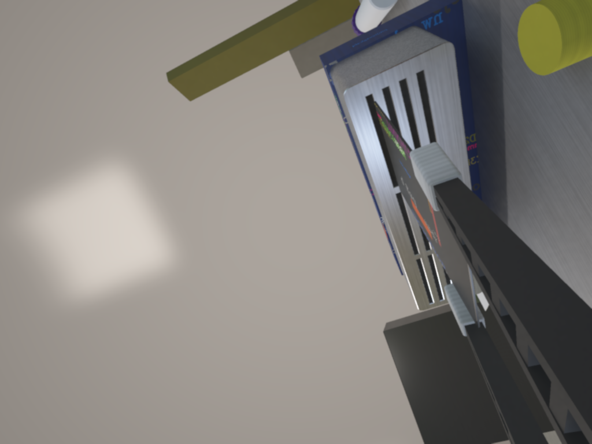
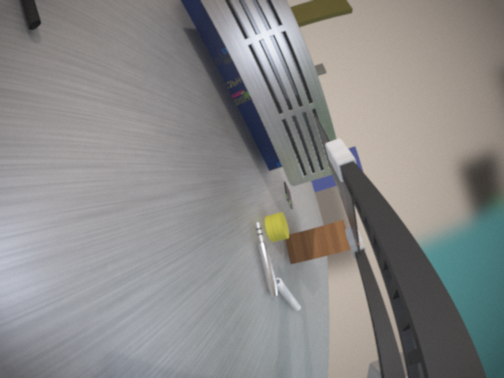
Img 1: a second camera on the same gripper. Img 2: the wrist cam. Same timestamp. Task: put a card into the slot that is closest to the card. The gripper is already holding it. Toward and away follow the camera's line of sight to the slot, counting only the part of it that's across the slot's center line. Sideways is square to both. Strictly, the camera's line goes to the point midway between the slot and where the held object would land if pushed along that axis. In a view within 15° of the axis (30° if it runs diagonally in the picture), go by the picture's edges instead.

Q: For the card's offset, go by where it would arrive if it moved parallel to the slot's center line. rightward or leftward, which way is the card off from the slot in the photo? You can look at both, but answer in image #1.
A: rightward
